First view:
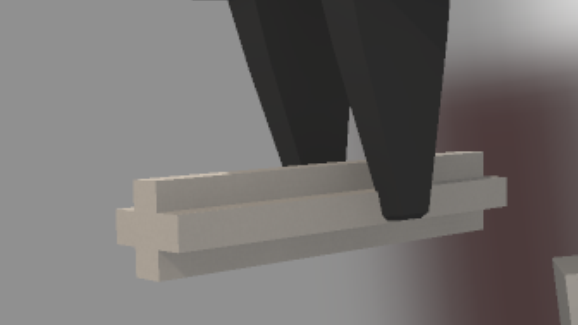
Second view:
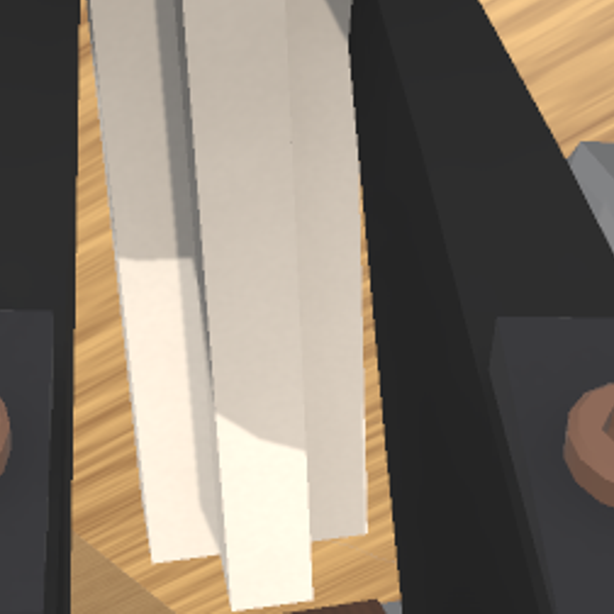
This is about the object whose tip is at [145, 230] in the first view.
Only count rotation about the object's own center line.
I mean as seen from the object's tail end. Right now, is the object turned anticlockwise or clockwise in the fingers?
anticlockwise

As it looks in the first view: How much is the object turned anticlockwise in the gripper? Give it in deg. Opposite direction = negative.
-7

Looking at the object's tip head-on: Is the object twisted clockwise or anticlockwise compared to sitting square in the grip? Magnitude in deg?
clockwise, 7°

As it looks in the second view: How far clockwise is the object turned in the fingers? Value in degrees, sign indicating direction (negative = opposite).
-7
